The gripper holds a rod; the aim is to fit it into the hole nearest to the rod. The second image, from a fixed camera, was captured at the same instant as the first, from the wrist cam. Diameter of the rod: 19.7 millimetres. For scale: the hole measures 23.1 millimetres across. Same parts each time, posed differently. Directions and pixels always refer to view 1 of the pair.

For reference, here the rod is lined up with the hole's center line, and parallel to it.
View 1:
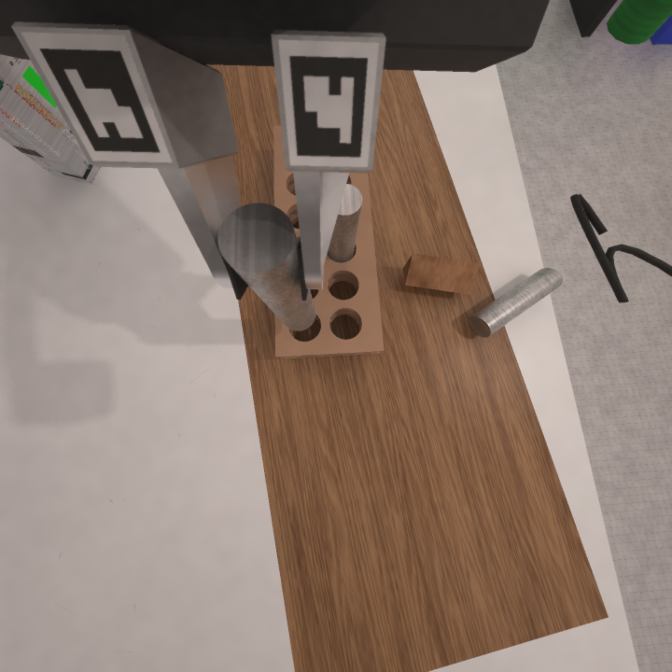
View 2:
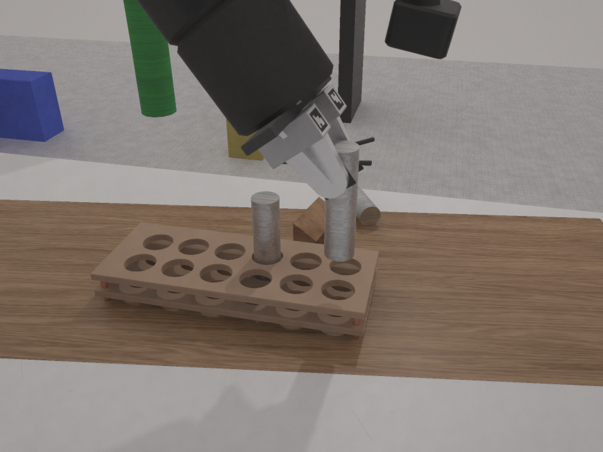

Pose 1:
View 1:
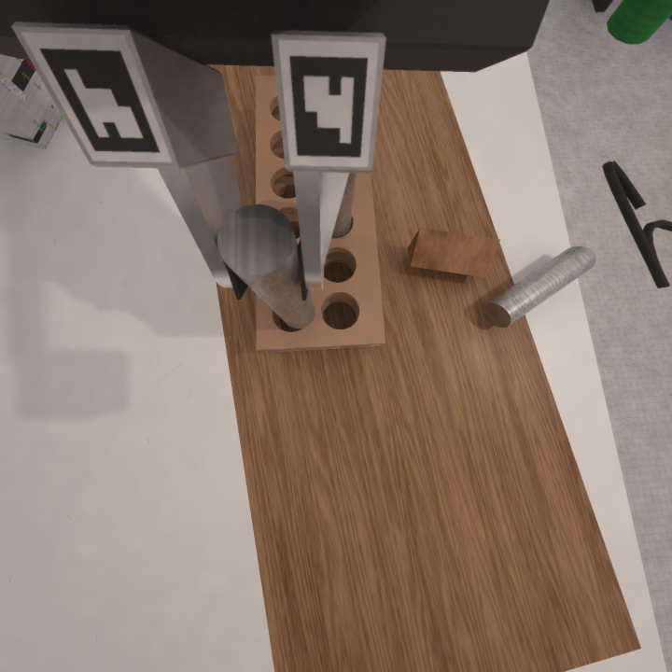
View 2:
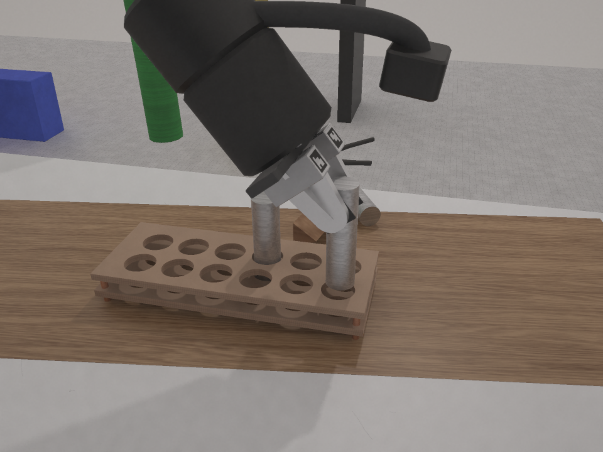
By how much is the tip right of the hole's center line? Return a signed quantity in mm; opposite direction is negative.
+4.8
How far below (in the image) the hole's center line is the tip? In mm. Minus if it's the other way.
+0.2
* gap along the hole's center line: 3.2 mm

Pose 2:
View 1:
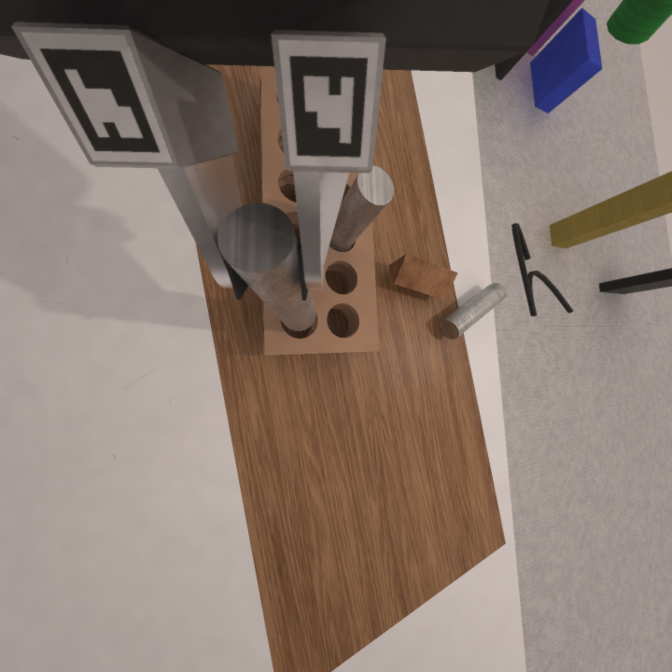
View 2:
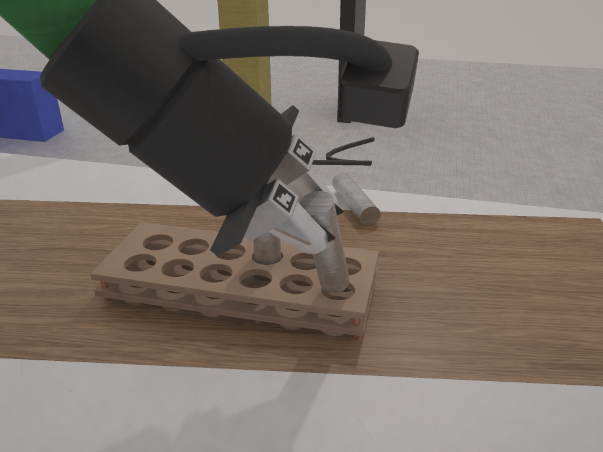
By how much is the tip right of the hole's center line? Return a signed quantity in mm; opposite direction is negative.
-2.1
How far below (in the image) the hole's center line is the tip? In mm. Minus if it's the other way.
-1.9
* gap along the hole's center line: 8.1 mm
